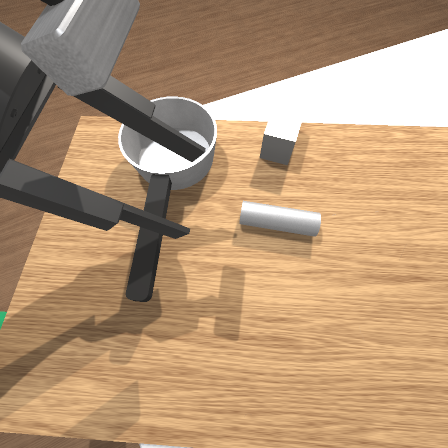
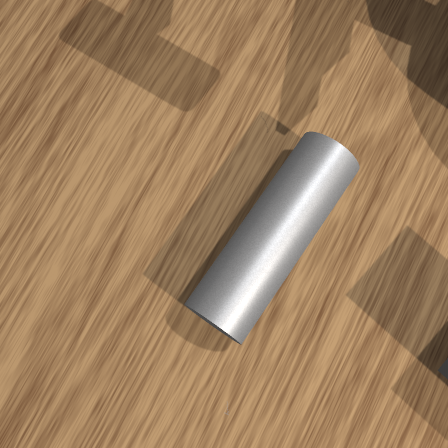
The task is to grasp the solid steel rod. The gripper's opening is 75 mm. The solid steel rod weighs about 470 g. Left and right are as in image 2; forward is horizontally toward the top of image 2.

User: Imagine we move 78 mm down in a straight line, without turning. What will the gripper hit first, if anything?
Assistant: The pan
